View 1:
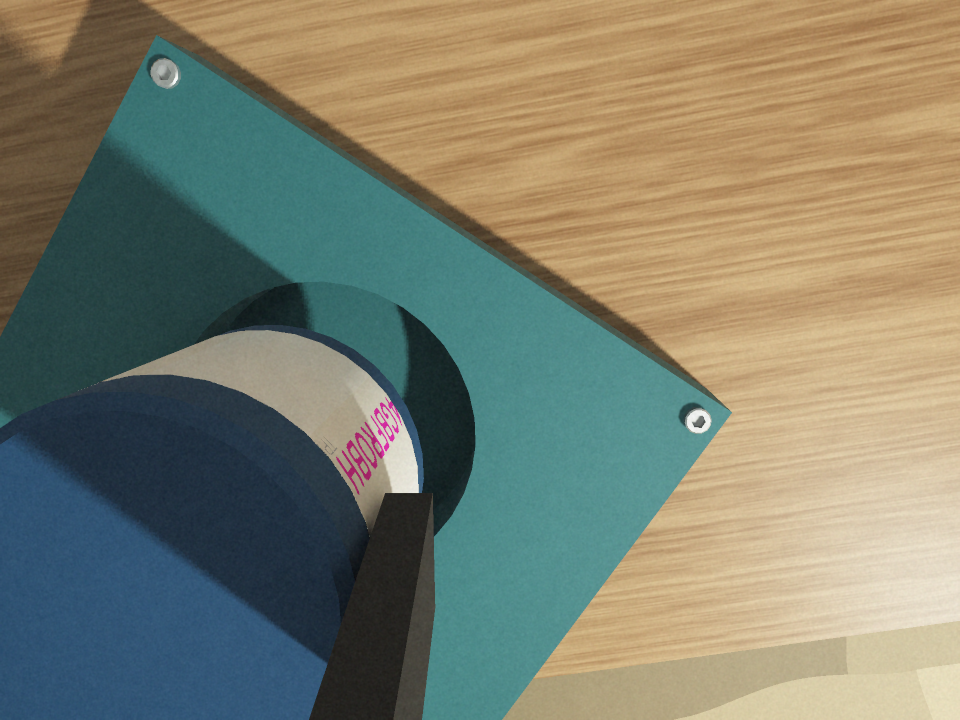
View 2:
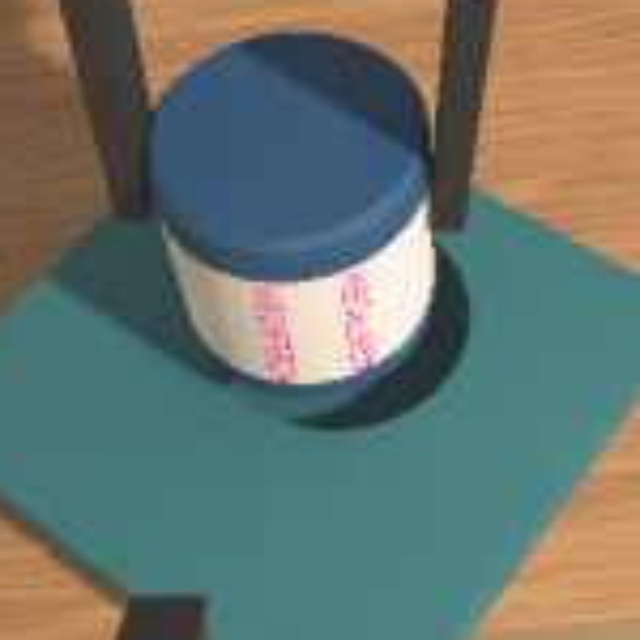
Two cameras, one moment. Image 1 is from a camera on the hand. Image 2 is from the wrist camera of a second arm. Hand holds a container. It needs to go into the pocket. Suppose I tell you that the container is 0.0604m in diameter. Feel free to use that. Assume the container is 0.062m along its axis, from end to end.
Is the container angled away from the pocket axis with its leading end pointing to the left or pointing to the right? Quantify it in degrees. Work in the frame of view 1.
2° right
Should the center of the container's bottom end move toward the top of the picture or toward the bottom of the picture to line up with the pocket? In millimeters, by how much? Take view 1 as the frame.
3.1 mm up
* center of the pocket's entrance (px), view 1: [322, 435]
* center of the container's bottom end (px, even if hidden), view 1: [283, 464]
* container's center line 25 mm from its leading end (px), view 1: [238, 509]
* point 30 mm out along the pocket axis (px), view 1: [283, 482]
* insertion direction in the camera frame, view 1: [0.04, -0.20, 0.98]
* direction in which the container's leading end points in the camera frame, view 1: [0.07, -0.19, 0.98]
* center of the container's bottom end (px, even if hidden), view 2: [311, 297]
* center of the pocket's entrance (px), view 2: [336, 312]
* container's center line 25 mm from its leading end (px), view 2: [301, 237]
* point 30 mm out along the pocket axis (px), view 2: [331, 243]
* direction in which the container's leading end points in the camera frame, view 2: [0.10, 0.50, 0.86]
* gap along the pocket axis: 11.2 mm
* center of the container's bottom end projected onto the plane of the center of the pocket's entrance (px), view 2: [313, 322]
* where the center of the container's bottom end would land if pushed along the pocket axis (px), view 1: [297, 448]
